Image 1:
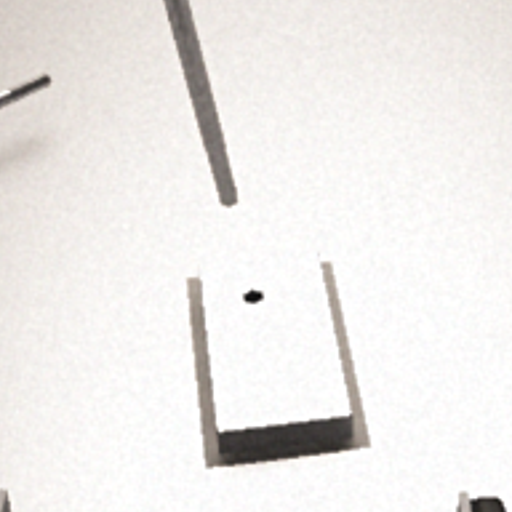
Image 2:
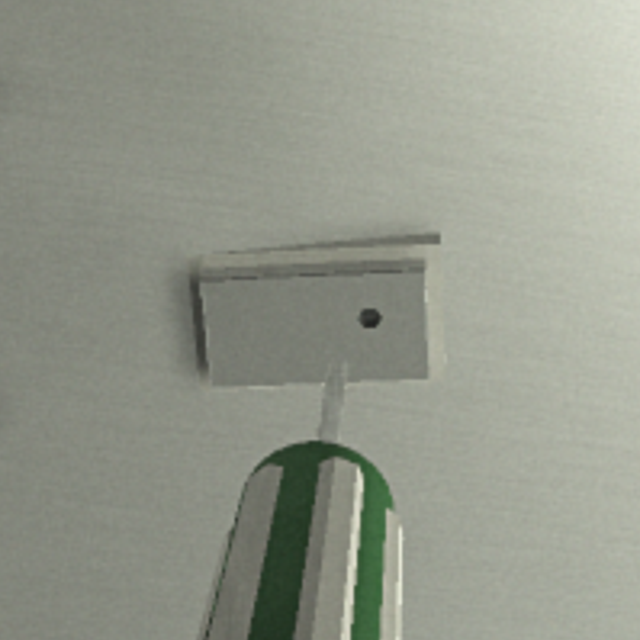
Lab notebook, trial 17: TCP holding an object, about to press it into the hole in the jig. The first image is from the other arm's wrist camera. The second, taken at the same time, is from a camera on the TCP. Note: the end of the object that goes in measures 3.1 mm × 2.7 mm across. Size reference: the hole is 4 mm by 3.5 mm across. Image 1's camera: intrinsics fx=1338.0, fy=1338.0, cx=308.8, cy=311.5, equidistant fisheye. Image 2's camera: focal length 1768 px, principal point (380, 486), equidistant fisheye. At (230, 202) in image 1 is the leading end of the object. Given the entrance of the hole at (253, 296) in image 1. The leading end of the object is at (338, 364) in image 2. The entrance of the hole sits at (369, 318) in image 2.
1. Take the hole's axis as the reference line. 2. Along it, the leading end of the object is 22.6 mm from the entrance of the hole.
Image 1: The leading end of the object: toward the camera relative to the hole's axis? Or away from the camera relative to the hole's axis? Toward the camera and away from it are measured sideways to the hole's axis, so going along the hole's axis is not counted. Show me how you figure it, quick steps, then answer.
Image 1: leading end at (230, 202), hole at (253, 296)
Image 2: leading end at (338, 364), hole at (369, 318)
Let g be the gap along the axis, d the offset away from image 1's camera, and s the offset to the right in image 1
s ≈ -2.0 mm
In image 1 it looks 13.5 mm out along the axis: 0.73 g + 0.69 d = 13.5
In image 2 it looks -4.3 mm across the axis (right is positive): 1.0 d + 0.06 s = -4.3
Solving: g = 22.4 mm, d = -4.2 mm
So: Toward
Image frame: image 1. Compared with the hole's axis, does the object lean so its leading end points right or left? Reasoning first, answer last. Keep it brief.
Leading end at (230, 202)
30 mm back along its center line: (182, 25)
If it were straight, that would be at (211, 20)
The difference has a component of 29.3 px left
At about 7.91 px/mm, that's 29.3 / 7.91 = 3.7 mm
Its rear end leans asin(3.7 / 30) = 7° that way, so its leading end points right
So: Right
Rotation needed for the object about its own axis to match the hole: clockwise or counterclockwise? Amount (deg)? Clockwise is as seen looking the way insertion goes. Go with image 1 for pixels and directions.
Can't tell exactly from this view: somewhere between 9° clockwise and 30° counterclockwise. A closer look or another angle would help.
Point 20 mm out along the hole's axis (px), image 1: (243, 196)
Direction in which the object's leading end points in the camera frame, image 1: [0.16, 0.69, 0.70]
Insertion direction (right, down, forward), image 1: [0.04, 0.72, 0.70]
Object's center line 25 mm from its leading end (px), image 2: (330, 419)
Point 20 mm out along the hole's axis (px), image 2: (367, 369)
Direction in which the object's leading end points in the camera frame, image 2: [0.02, -0.36, 0.93]
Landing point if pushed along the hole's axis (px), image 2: (343, 306)
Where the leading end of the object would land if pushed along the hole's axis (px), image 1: (242, 316)
